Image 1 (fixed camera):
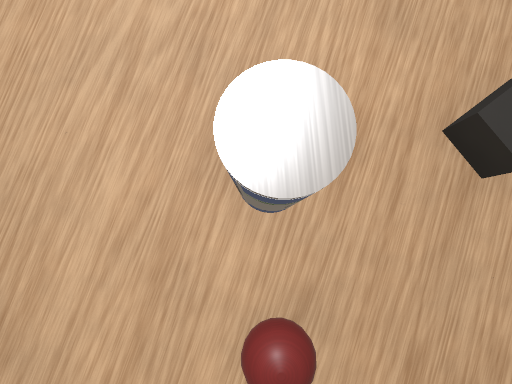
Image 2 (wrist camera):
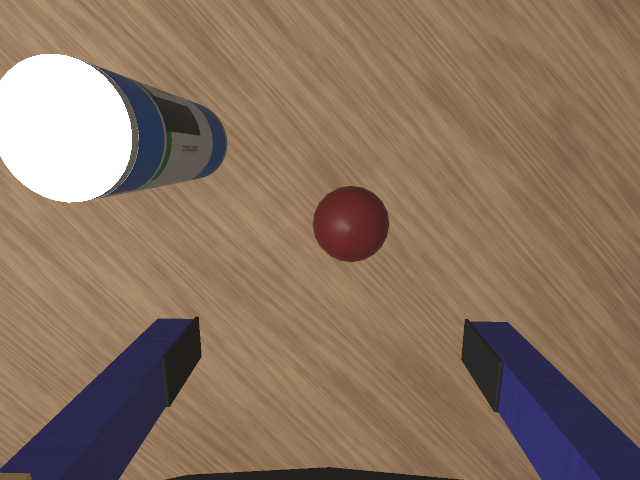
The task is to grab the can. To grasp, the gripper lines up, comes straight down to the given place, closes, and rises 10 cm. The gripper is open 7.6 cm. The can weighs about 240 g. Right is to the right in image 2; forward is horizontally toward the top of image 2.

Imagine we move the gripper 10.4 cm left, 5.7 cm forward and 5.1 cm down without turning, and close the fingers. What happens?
It's held firmly, and lifts cleanly.
